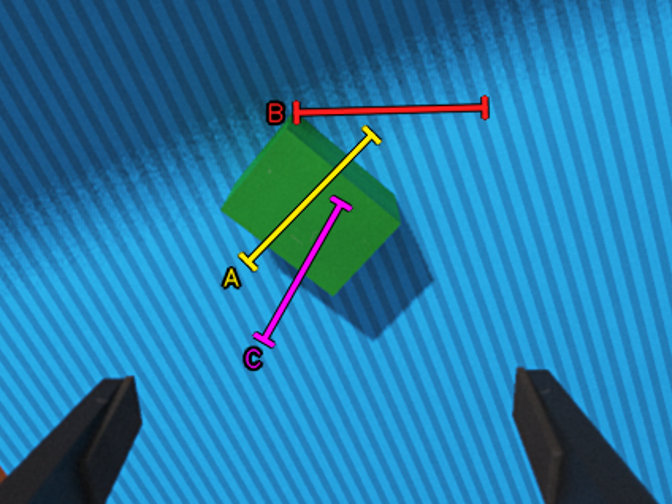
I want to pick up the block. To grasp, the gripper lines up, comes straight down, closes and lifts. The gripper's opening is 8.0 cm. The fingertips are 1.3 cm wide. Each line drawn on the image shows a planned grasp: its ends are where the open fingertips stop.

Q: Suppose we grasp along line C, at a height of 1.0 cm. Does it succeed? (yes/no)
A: no
